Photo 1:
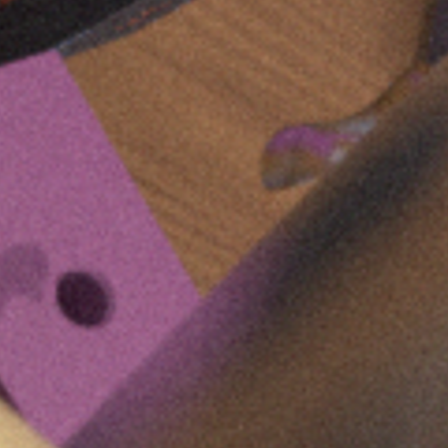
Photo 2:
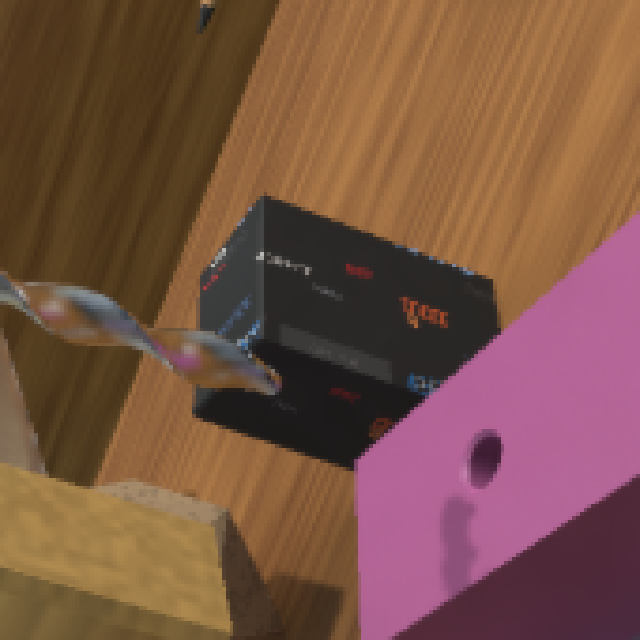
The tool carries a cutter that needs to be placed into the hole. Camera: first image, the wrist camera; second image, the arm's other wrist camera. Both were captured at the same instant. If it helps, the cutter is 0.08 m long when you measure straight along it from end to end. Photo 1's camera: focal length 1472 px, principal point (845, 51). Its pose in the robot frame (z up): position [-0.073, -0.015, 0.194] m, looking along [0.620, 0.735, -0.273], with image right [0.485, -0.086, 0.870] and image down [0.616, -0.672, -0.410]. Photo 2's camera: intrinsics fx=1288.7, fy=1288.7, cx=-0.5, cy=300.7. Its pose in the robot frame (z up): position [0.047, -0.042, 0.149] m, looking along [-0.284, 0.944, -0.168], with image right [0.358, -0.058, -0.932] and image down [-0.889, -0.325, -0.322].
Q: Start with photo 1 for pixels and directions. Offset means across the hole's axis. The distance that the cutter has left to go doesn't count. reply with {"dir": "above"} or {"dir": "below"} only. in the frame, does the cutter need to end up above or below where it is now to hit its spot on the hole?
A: {"dir": "below"}

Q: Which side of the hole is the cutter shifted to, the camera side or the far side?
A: The far side, 3.7 mm.

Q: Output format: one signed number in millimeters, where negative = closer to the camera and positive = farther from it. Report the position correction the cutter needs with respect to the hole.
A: -3.7
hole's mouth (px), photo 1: (85, 296)
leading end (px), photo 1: (270, 166)
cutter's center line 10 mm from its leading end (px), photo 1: (340, 134)
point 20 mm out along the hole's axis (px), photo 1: (218, 230)
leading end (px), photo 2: (269, 382)
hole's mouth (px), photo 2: (480, 460)
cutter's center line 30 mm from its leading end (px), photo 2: (46, 304)
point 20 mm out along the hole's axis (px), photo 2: (335, 410)
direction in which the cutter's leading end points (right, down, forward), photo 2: [0.92, 0.32, 0.21]
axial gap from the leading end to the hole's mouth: 0.0270 m
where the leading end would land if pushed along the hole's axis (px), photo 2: (460, 448)
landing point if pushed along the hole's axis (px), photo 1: (92, 257)

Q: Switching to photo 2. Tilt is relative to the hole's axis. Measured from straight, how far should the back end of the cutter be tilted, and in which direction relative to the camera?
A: 3°, away from the camera

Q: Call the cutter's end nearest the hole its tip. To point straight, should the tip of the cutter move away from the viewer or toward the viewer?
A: toward

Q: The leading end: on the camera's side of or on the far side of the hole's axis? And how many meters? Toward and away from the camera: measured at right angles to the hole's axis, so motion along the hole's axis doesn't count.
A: far side, 0.0052 m

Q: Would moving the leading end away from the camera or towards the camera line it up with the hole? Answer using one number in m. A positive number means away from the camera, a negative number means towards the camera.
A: -0.0052
